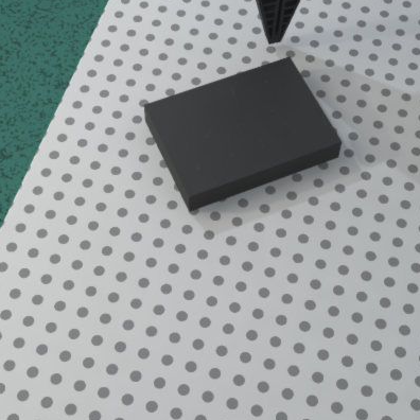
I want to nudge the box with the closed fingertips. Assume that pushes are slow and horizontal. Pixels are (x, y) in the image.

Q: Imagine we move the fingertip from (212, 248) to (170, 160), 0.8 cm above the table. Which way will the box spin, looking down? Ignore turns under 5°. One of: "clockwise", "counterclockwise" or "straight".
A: clockwise
